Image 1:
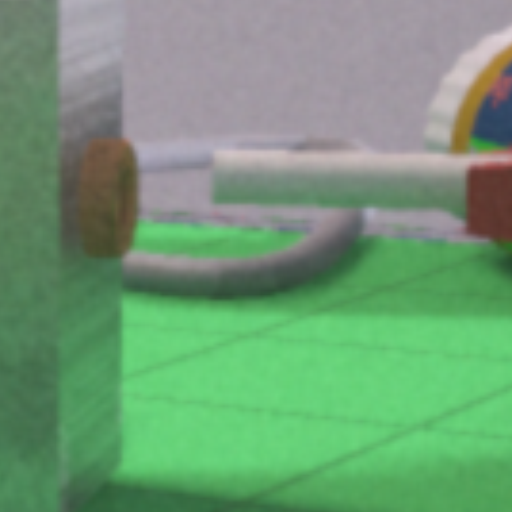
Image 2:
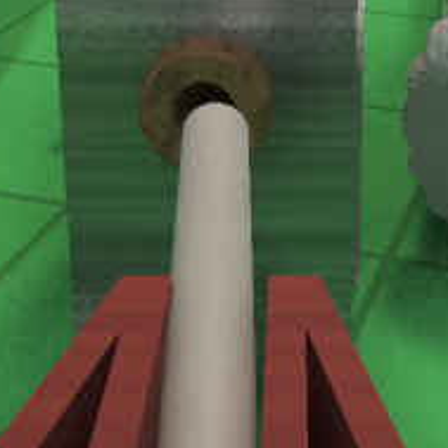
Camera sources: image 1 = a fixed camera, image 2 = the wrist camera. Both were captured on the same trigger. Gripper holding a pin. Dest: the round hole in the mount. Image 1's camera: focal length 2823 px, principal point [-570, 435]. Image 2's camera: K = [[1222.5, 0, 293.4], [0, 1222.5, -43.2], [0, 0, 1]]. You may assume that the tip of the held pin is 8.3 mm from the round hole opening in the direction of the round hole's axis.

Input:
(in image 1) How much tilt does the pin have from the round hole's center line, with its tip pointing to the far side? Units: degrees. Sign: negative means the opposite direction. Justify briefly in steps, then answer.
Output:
If it were straight, the pin would be seen about 79° from end-on
It's seen about 83° from end-on
Its back end leans 83 - 79 = 4° to the far side, so its tip points to the near side
So: -4
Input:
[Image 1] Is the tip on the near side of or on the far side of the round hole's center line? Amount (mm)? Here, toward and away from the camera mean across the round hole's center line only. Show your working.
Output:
Image 1: tip at [215, 176], round hole at [127, 199]
Image 2: tip at [215, 132], round hole at [203, 114]
Let g be the gap along the axis, d the offset away from image 1's camera, and s the offset downward in image 1
s ≈ -2.4 mm
In image 1 it looks 8.5 mm out along the axis: 0.98 g + 0.21 d = 8.5
In image 2 it looks 1.3 mm across the axis (right is positive): 1.0 d + 0.08 s = 1.3
Solving: g = 8.4 mm, d = 1.5 mm
So: 1.5 mm to the far side
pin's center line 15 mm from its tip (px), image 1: [371, 180]
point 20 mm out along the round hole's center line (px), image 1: [331, 202]
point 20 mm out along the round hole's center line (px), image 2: [178, 227]
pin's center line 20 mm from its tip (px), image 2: [211, 268]
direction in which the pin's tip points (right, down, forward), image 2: [-0.05, -0.32, 0.95]
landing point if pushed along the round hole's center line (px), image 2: [223, 92]
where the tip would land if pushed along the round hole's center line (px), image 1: [131, 175]
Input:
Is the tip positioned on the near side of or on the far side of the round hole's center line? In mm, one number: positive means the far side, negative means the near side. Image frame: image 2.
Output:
-2.5
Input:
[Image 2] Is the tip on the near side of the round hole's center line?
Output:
yes
